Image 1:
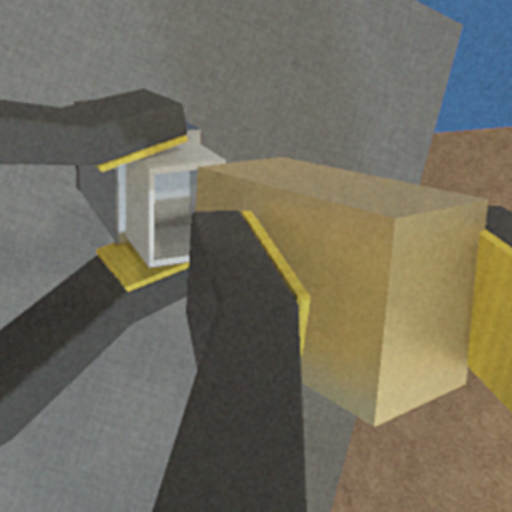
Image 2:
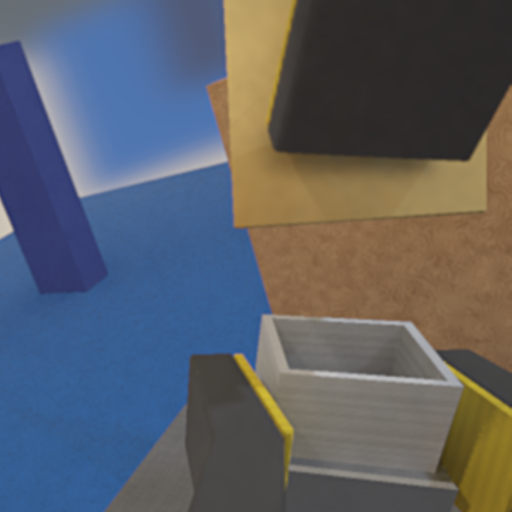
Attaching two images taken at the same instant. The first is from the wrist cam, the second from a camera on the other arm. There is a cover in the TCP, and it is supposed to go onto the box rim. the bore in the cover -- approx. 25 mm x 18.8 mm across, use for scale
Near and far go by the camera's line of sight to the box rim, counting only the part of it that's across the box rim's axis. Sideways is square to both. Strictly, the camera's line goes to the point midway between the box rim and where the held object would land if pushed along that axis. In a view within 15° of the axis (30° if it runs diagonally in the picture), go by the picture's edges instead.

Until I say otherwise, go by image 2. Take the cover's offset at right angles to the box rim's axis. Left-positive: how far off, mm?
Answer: 5 mm
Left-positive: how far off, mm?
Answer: 5 mm
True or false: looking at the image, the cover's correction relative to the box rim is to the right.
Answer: True
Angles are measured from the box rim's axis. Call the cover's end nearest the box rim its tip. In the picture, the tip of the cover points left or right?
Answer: right
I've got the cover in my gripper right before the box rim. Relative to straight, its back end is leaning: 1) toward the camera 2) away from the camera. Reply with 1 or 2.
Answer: 2
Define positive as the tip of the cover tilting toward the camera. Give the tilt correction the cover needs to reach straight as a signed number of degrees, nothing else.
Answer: -15
